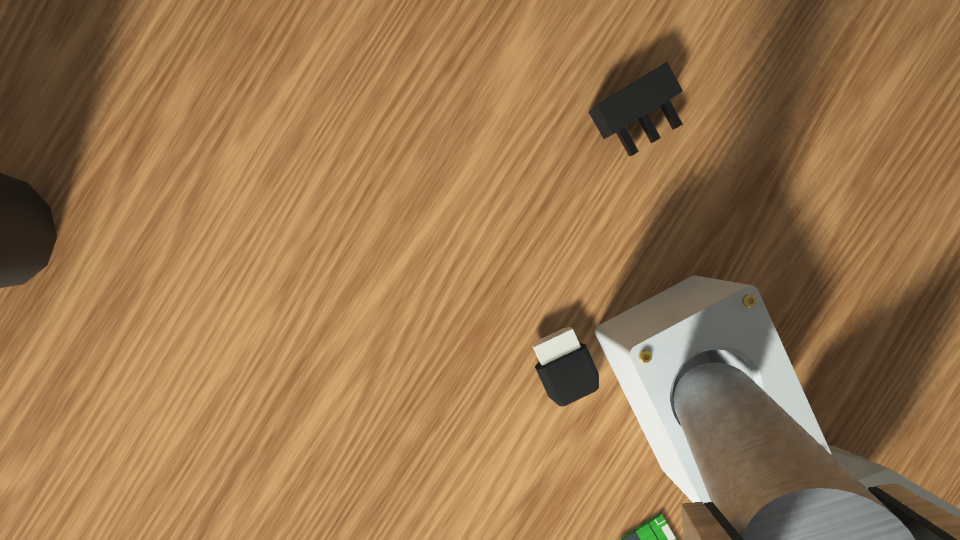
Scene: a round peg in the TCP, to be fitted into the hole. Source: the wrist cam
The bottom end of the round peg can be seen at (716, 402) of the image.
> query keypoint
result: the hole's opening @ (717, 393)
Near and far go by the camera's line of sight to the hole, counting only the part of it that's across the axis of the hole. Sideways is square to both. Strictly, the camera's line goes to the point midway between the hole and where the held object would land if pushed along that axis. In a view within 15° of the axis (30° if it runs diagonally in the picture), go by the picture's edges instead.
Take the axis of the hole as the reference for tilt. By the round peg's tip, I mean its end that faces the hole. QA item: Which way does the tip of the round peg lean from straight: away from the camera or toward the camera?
The tip leans 17° away from the camera.

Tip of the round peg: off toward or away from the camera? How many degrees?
Away, 17°

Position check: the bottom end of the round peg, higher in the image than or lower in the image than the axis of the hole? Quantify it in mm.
lower, 3.0 mm

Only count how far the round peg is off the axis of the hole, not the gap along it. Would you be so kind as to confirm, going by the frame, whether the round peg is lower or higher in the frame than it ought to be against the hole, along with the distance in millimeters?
Lower, 3.0 mm

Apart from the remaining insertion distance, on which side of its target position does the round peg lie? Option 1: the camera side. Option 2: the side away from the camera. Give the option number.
1

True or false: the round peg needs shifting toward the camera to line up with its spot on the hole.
False

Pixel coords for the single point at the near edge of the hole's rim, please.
(681, 372)

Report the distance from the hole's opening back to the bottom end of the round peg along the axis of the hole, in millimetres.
6.7 mm

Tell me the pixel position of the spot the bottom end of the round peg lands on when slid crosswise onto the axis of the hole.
(726, 399)

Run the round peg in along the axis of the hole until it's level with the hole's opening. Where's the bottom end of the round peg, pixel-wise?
(707, 396)

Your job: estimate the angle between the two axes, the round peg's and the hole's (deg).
19°
